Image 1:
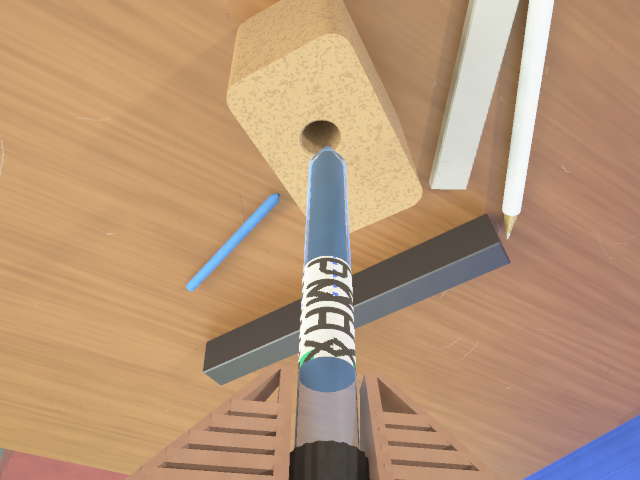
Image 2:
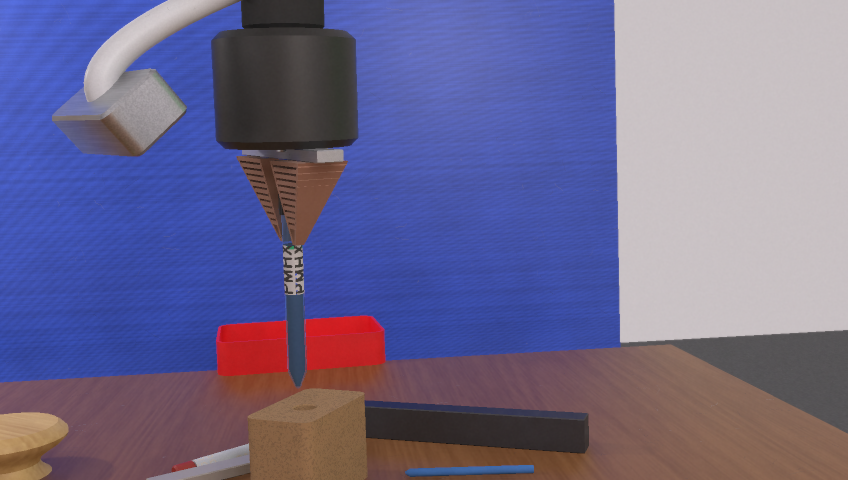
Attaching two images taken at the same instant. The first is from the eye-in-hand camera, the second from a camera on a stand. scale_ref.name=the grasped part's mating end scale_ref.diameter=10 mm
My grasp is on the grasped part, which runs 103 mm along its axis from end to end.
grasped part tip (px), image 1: (327, 150)
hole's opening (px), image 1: (321, 139)
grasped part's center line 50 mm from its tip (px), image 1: (327, 271)
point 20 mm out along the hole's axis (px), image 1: (325, 177)
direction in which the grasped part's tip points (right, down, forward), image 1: [0.01, -0.64, 0.77]
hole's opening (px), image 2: (304, 407)
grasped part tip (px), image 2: (298, 387)
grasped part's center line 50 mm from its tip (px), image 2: (294, 294)
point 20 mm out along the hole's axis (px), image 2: (303, 369)
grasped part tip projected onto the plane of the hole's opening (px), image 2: (299, 407)
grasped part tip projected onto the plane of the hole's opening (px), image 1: (325, 130)
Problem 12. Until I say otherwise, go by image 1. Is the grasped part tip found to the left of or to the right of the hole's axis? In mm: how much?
right, 1 mm
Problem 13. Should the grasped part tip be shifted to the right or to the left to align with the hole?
left
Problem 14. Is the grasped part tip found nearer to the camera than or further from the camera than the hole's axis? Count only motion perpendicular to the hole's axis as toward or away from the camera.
nearer
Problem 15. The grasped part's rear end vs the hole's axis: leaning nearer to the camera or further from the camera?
nearer
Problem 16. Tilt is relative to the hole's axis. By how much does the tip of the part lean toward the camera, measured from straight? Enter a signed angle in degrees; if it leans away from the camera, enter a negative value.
-2°
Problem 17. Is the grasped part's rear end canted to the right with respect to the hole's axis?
no
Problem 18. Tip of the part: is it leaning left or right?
Right.
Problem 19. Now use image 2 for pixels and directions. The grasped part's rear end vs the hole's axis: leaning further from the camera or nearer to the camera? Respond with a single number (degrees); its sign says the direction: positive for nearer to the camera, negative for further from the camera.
4
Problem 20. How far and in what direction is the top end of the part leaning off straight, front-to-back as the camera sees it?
4° toward the camera
